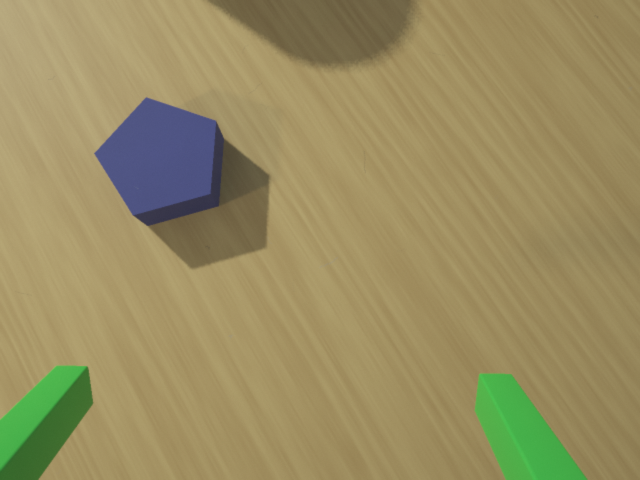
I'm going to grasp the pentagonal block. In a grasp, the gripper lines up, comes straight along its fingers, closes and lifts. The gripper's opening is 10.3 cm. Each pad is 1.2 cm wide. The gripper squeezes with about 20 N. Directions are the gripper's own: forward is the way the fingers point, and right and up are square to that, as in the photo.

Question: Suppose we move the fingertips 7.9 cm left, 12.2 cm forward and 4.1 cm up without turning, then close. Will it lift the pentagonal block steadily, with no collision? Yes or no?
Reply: Yes
